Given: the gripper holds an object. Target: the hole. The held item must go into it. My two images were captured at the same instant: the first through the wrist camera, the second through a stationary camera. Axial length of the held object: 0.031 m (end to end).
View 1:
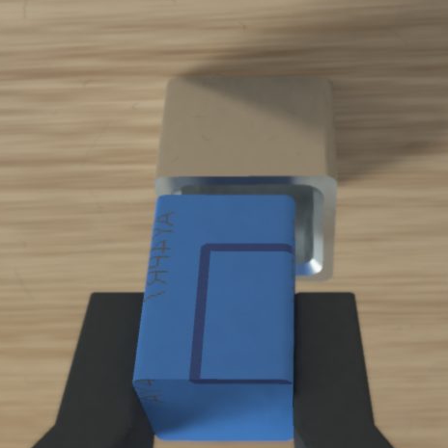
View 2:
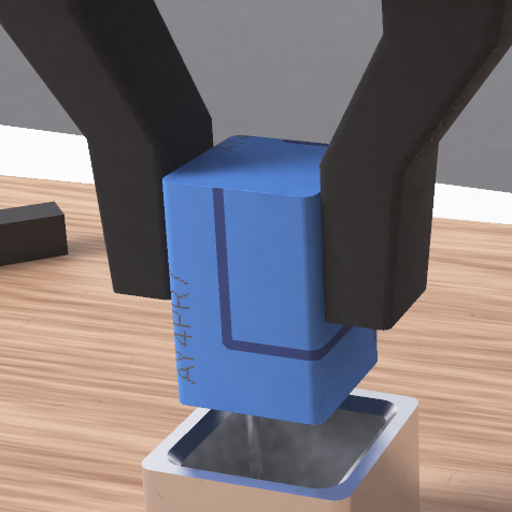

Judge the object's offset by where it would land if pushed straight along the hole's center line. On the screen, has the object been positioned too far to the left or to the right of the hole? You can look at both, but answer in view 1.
It has been positioned too far to the left.
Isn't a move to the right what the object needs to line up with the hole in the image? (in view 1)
Yes
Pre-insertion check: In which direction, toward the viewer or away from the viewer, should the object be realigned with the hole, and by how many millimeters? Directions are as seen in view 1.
Away from the viewer, 4.8 mm
